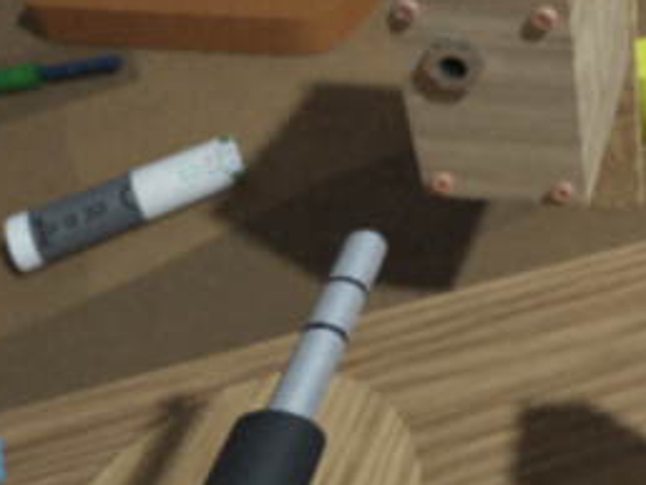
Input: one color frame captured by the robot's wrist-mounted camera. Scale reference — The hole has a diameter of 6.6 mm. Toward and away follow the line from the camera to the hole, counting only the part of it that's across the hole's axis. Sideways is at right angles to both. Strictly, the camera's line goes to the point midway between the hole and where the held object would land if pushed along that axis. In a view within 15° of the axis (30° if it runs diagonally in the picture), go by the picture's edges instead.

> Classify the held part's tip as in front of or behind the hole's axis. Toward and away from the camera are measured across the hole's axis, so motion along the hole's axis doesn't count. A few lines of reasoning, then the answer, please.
Leading end at (368, 240), hole at (453, 67)
Gap along the axis ≈ 48.3 mm
Pushed straight in, it lands at (473, 59)
Its miss has a component of 17.5 px toward the viewer
Scale that way ≈ 3.43 px/mm
Offset = 17.5 / 3.43 = 5.1 mm
Answer: in front

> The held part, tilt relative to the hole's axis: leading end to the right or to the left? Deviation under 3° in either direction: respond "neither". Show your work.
Leading end at (368, 240)
30 mm back along its center line: (280, 435)
If it were straight, that would be at (256, 433)
The difference has a component of 21.6 px to the right
At about 7.95 px/mm, that's 21.6 / 7.95 = 2.7 mm
Its rear end leans asin(2.7 / 30) = 5° that way, so its leading end points to the left
Answer: left

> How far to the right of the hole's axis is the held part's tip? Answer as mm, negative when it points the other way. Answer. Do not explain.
2.9
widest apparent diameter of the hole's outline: 30 px
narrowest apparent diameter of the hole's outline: 22 px
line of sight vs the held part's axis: 54°
